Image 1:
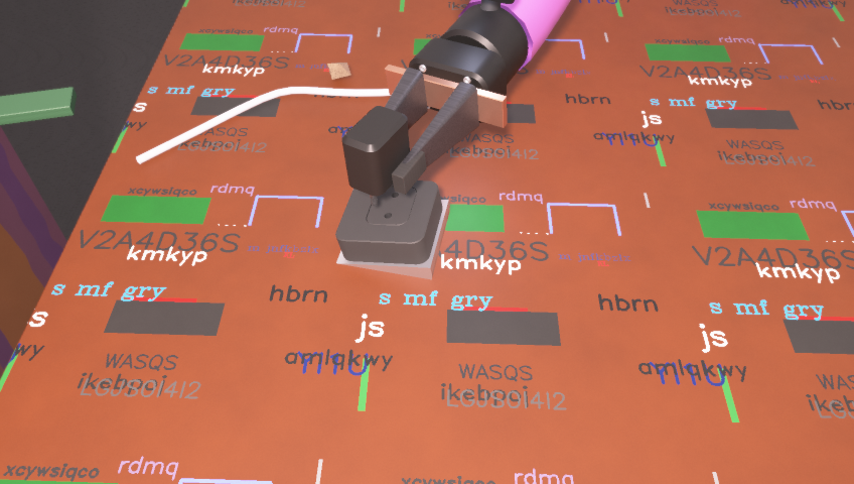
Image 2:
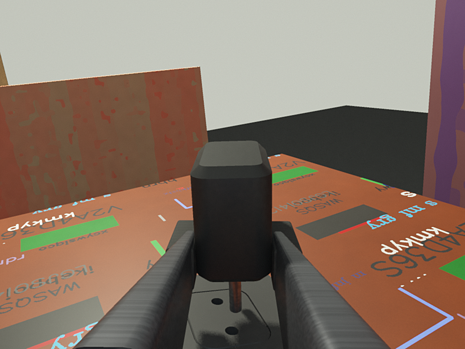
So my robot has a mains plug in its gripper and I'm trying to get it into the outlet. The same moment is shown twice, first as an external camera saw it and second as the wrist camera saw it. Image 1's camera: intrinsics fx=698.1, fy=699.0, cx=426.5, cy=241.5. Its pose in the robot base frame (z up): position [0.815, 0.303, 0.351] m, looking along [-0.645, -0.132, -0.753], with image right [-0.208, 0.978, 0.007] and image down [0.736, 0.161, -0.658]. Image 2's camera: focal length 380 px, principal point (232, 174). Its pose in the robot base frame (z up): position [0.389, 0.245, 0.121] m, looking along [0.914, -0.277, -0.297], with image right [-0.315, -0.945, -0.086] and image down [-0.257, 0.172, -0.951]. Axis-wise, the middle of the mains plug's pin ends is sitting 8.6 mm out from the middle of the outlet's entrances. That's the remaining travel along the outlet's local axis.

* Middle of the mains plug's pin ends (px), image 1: (382, 195)
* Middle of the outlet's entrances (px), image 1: (391, 205)
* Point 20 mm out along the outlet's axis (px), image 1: (385, 182)
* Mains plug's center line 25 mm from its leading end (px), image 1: (379, 165)
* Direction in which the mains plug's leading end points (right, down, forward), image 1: [0.04, 0.68, 0.73]
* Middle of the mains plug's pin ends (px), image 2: (235, 294)
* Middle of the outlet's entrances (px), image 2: (224, 315)
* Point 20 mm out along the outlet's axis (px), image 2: (228, 268)
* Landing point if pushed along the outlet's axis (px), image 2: (233, 314)
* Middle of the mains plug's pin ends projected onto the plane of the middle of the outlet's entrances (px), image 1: (385, 205)

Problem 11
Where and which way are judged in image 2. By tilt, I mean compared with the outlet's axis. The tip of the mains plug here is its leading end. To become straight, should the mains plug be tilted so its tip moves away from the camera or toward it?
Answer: It should be tilted so its tip moves toward the camera.

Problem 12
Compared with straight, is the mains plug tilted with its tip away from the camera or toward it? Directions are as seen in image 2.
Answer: It's tilted with its tip away from the camera.

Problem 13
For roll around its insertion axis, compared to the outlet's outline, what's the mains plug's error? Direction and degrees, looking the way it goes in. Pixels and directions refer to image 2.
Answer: Clockwise 19°

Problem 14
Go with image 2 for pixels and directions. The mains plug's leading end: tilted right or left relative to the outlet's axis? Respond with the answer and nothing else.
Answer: Right

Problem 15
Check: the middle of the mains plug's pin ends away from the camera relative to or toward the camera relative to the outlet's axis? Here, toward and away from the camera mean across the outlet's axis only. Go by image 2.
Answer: Away

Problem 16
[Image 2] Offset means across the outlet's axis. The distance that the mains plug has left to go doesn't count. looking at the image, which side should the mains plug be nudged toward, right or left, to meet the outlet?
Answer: left

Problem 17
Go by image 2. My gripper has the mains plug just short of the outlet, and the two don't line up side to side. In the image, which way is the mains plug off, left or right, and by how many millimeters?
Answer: Right, 3.7 mm

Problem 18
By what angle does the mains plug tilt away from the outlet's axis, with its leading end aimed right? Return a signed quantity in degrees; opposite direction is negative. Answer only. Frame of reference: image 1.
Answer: -7
